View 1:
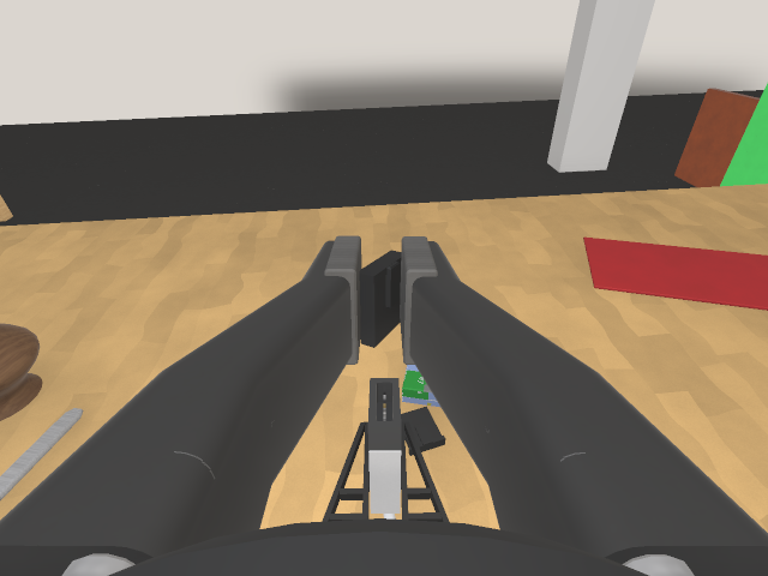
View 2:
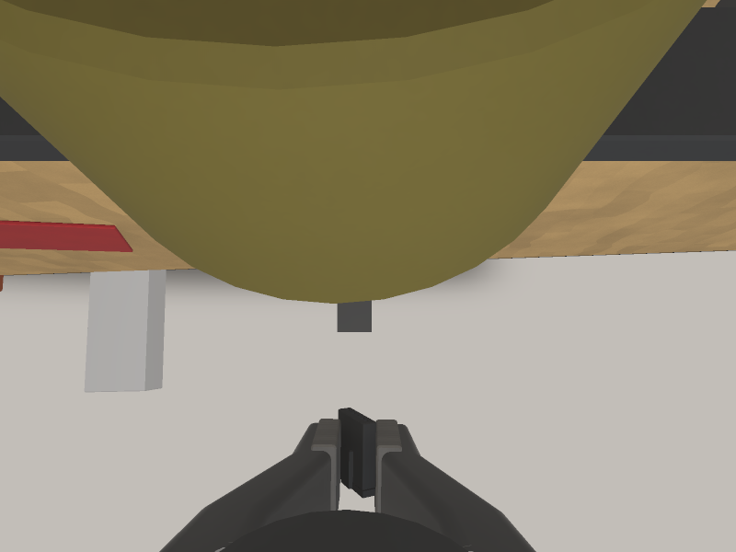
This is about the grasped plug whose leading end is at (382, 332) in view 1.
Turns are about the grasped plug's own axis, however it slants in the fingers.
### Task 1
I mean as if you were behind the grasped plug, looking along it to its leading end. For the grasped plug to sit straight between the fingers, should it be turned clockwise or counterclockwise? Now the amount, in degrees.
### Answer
counterclockwise, 29 deg
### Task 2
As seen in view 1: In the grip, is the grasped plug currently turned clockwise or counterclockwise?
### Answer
clockwise
